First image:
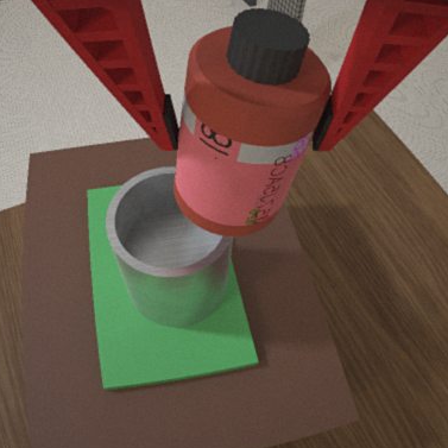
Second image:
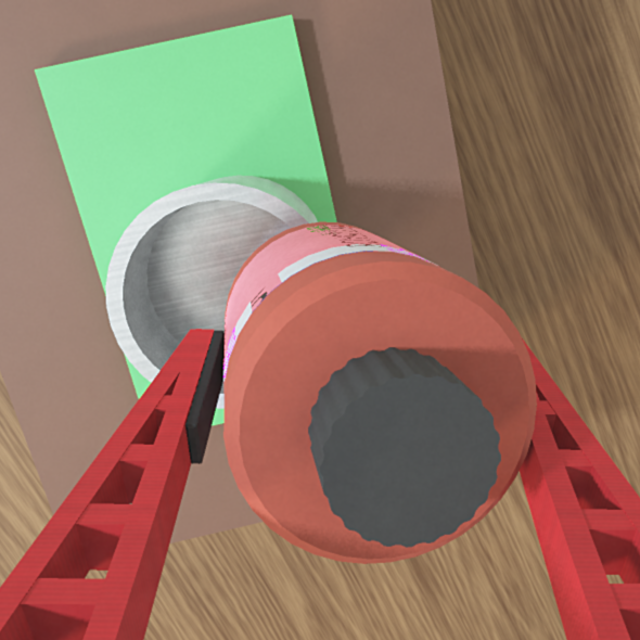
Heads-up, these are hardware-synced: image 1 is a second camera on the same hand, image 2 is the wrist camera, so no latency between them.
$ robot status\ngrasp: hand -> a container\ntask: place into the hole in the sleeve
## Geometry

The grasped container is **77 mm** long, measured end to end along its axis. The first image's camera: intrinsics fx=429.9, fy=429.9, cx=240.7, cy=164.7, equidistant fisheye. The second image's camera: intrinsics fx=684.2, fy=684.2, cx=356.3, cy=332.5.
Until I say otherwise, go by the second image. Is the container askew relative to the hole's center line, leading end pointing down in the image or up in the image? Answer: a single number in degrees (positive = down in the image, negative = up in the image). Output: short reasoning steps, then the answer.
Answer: Leading end at (323, 319)
50 mm back along its center line: (367, 389)
If it were straight, that would be at (335, 393)
The difference has a component of 2.5 px up in the image
At about 6.1 px/mm, that's 2.5 / 6.1 = 0.4 mm
Its back end leans asin(0.4 / 50) = 0° that way
Final answer: 0
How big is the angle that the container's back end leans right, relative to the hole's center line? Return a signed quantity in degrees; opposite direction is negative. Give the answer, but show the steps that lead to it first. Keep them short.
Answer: Leading end at (323, 319)
50 mm back along its center line: (367, 389)
If it were straight, that would be at (335, 393)
The difference has a component of 31.7 px right
At about 6.43 px/mm, that's 31.7 / 6.43 = 4.9 mm
Its back end leans asin(4.9 / 50) = 6° that way, so its leading end points left
Final answer: 6
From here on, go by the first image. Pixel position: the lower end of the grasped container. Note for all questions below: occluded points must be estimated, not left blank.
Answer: (227, 192)
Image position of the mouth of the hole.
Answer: (170, 217)
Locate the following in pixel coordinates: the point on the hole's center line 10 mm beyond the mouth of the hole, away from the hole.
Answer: (168, 204)
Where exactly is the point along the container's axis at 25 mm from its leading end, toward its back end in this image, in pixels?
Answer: (238, 151)
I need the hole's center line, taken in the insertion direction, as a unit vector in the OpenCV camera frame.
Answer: [-0.08, 0.63, 0.77]
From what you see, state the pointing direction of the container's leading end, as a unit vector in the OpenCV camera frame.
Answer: [-0.18, 0.63, 0.75]
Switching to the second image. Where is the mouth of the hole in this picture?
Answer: (224, 300)
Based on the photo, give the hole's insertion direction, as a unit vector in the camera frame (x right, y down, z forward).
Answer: [-0.08, -0.25, 0.96]
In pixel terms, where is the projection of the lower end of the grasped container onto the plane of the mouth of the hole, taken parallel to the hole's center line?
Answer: (320, 300)
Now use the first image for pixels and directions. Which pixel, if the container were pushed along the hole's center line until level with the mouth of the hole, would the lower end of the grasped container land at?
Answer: (224, 219)
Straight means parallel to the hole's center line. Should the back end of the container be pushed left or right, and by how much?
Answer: Left, 6°
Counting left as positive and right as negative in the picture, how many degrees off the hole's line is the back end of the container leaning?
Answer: -6°
